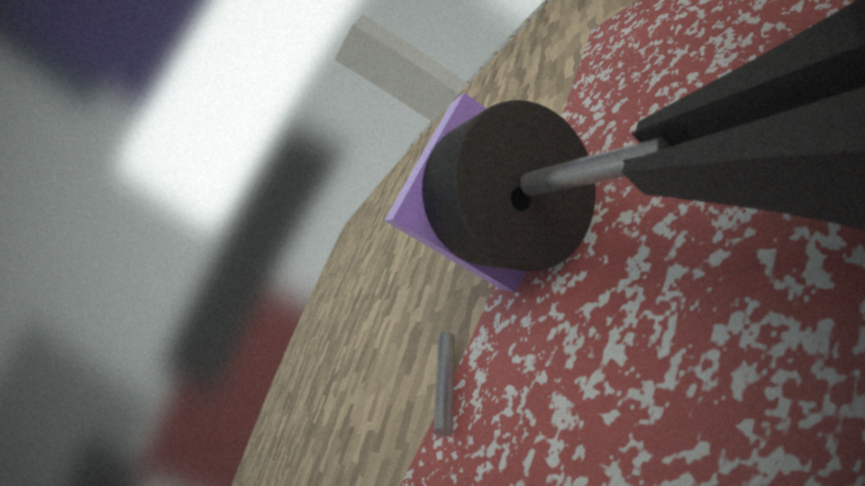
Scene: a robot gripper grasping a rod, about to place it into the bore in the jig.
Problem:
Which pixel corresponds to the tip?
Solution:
(529, 184)
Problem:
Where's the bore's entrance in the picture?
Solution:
(521, 199)
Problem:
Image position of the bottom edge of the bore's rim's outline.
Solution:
(523, 211)
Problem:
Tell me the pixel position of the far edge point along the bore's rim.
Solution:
(531, 197)
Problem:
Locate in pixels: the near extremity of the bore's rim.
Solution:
(511, 201)
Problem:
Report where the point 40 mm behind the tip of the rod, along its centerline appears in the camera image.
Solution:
(607, 166)
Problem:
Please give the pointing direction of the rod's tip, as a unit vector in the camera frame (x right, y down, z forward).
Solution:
[-0.47, 0.05, 0.88]
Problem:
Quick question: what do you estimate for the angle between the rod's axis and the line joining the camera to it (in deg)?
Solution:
44°
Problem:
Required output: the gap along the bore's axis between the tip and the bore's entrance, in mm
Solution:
2.5 mm
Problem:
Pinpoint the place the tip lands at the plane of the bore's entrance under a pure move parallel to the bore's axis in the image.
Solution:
(526, 185)
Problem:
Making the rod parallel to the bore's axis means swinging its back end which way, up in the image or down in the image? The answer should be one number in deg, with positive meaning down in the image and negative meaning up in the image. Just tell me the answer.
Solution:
1
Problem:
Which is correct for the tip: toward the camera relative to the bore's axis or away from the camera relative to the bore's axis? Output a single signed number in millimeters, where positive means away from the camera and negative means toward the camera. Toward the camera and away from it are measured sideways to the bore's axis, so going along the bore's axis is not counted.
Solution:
3.7
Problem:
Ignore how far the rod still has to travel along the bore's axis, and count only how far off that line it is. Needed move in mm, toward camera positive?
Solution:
3.7 mm
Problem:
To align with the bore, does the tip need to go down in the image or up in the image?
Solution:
down
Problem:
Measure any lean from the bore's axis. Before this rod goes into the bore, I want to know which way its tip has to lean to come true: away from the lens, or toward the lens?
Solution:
Away from the lens
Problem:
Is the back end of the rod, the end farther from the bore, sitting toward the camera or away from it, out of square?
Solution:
Away from it
